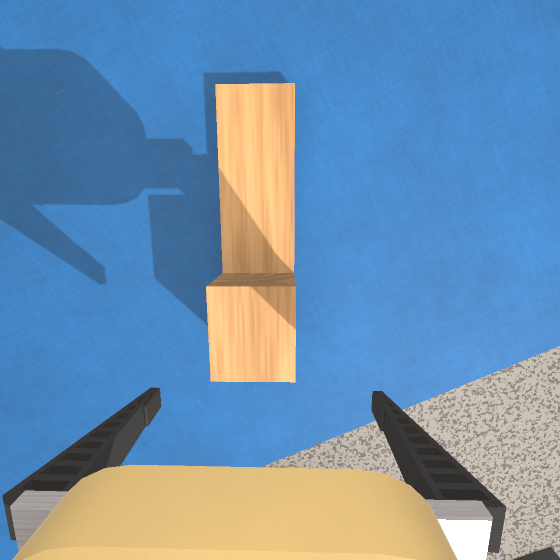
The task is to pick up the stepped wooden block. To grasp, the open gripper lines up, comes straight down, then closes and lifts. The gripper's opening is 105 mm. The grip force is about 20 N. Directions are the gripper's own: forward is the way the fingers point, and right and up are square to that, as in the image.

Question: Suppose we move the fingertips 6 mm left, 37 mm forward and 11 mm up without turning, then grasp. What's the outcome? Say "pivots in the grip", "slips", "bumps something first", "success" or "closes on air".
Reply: success
